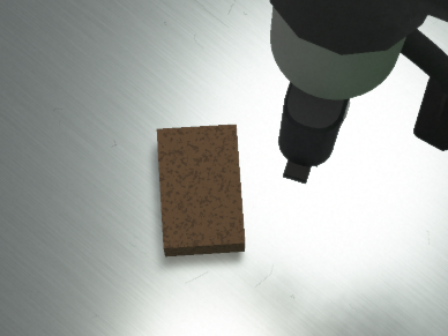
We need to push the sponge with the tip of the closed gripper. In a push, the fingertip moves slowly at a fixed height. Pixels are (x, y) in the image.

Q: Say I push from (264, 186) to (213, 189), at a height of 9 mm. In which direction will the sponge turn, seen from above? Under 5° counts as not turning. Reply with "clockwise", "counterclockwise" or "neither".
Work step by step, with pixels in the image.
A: In the image, it goes mostly left.
The center of mass is at (200, 190).
The push's line passes through the center of mass.
Pushing left, through the center of mass, slides it with almost no turn.
Answer: neither
